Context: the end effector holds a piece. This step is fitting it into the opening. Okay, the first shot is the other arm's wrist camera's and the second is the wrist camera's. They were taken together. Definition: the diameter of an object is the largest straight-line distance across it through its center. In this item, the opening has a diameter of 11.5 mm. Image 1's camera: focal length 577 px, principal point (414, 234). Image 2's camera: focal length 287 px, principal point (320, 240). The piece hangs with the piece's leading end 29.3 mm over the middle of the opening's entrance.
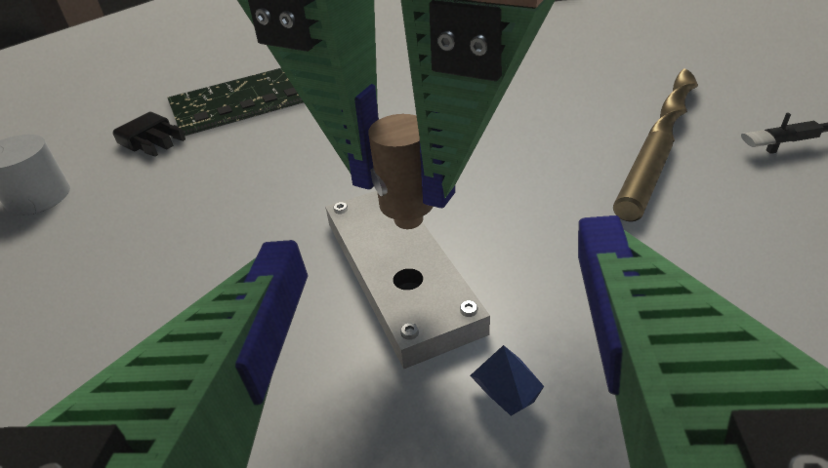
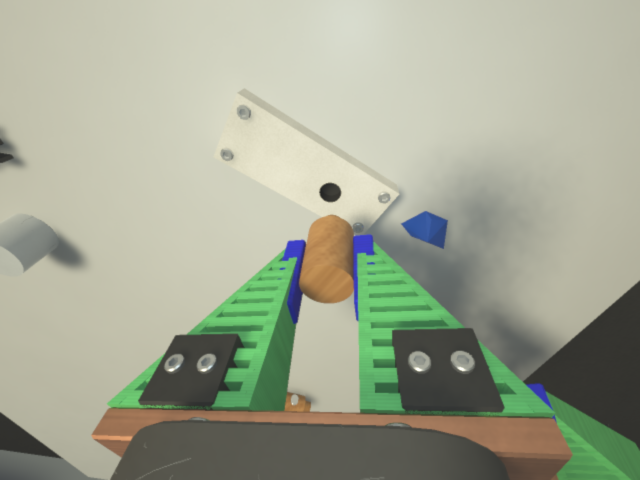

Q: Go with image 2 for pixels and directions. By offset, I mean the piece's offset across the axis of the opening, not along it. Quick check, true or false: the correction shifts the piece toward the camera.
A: False

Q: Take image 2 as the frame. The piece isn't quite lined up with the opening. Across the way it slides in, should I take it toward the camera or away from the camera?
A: away

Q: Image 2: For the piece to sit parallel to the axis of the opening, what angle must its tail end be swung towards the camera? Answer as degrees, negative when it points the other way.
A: 1.0

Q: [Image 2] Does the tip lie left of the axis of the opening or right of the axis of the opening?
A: right

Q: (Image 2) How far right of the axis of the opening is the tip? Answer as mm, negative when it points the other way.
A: 2.4

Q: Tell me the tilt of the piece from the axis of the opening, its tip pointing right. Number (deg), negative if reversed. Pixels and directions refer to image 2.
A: -0.1
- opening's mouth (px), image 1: (408, 279)
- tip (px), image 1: (408, 220)
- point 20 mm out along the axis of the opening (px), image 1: (403, 239)
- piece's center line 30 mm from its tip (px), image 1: (400, 146)
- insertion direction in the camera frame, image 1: [0.07, 0.76, 0.65]
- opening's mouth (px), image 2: (330, 192)
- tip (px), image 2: (332, 223)
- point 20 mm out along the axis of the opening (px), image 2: (327, 213)
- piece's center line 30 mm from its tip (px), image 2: (327, 273)
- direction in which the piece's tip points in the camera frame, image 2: [0.08, -0.62, 0.78]
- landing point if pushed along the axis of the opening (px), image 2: (335, 191)
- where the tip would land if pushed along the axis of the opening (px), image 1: (414, 280)
